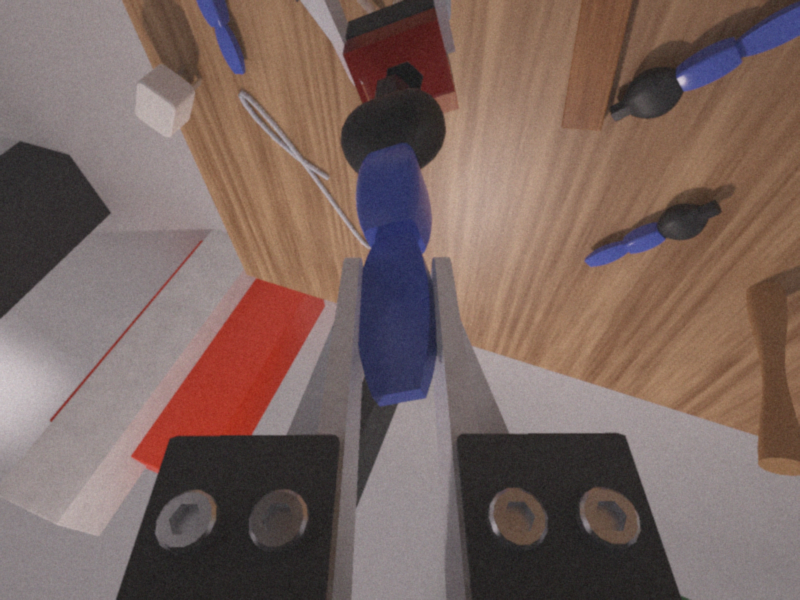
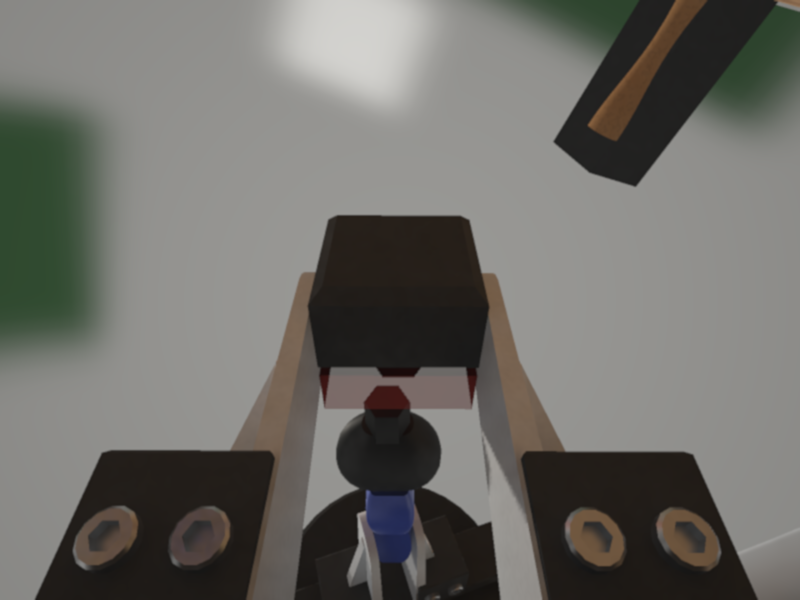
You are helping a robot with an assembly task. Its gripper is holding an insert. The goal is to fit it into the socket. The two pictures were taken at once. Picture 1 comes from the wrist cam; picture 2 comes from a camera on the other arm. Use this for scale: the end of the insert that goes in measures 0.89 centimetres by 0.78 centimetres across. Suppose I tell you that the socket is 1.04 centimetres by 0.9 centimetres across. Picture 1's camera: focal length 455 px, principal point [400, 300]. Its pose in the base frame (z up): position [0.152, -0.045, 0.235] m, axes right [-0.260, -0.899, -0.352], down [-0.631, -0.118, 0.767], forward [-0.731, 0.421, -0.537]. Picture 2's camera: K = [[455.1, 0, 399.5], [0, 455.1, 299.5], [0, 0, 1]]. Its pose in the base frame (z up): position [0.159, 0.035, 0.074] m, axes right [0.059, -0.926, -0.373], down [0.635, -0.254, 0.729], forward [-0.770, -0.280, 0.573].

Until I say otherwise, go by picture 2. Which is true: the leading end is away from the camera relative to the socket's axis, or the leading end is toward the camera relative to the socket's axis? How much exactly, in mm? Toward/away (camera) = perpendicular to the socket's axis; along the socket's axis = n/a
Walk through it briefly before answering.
Picture 2: leading end at [386, 401], socket at [398, 357]
Picture 1: leading end at [391, 91], socket at [403, 82]
Let g be the gap along the axis, d the offset away from picture 2's camera, and s the offset to the right in picture 2
s ≈ -2.2 mm
In picture 2 it looks 8.2 mm out along the axis: 0.68 g - 0.73 d - 0.01 s = 8.2
In picture 1 it looks 1.8 mm out along the axis: 0.41 g + 0.88 d - 0.24 s = 1.8
Solving: g = 9.1 mm, d = -2.8 mm
=> 2.8 mm toward

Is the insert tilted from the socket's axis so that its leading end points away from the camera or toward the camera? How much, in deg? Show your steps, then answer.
Leading end at [386, 401]
50 mm back along its center line: [391, 514]
If it were straight, that would be at [389, 520]
The difference has a component of 5.7 px away from the camera
At about 3.85 px/mm, that's 5.7 / 3.85 = 1.5 mm
Its rear end leans asin(1.5 / 50) = 2° that way, so its leading end points toward the camera
=> 2 degrees toward

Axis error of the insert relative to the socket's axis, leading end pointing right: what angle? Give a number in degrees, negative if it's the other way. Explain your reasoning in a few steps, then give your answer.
Leading end at [386, 401]
50 mm back along its center line: [391, 514]
If it were straight, that would be at [389, 520]
The difference has a component of 1.5 px right
At about 3.82 px/mm, that's 1.5 / 3.82 = 0.4 mm
Its rear end leans asin(0.4 / 50) = 0° that way
=> 0

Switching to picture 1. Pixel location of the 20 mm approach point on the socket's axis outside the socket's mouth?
[404, 122]

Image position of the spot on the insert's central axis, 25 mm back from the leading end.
[393, 151]

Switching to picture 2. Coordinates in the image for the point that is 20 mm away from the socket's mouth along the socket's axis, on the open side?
[398, 422]

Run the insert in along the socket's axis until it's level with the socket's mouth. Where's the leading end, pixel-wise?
[386, 369]

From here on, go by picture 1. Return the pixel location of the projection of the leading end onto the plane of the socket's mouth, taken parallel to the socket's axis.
[391, 75]
